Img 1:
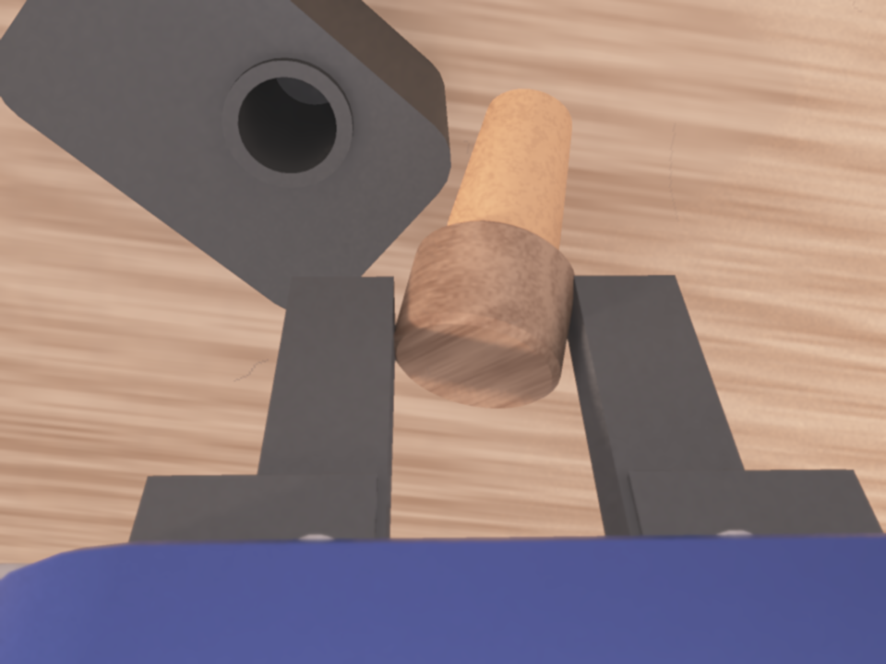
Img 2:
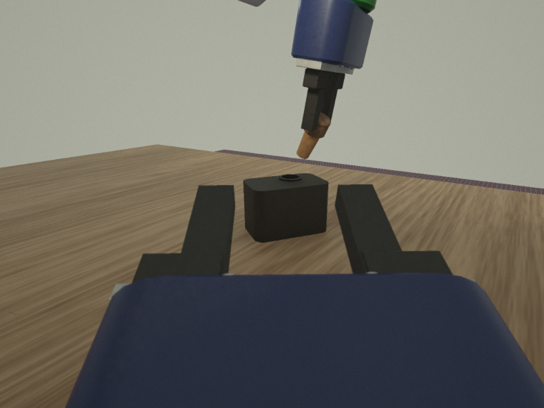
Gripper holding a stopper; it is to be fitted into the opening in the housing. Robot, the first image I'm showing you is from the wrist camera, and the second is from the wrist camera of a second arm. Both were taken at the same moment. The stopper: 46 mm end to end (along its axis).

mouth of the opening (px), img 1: (287, 126)
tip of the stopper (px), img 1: (528, 121)
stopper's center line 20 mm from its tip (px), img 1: (506, 219)
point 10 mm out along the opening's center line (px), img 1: (280, 144)
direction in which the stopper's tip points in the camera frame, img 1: [0.21, -0.83, 0.52]
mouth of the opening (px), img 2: (290, 176)
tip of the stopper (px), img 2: (302, 154)
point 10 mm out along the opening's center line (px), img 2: (290, 166)
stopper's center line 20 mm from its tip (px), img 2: (309, 139)
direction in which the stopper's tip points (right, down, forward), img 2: [-0.31, 0.67, 0.67]
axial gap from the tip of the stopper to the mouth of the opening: 14 mm
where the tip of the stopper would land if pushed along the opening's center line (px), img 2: (302, 168)
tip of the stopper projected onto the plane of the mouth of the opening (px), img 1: (520, 98)
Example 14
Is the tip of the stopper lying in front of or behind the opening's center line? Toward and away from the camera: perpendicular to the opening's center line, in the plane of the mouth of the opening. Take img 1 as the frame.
in front
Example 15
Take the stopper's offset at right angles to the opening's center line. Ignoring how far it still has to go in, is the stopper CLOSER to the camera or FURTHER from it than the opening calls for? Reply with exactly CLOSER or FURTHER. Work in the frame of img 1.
CLOSER
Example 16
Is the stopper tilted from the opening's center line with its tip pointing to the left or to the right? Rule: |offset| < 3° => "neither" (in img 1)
right
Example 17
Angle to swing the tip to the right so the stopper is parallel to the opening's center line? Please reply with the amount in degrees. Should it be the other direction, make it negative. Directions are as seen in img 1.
-11
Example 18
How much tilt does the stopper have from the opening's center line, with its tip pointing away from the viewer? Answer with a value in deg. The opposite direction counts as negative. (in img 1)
-30
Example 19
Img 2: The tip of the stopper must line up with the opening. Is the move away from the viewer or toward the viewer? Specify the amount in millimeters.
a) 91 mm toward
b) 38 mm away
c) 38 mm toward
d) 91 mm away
c
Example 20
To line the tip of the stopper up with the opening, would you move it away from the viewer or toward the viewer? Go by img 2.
toward
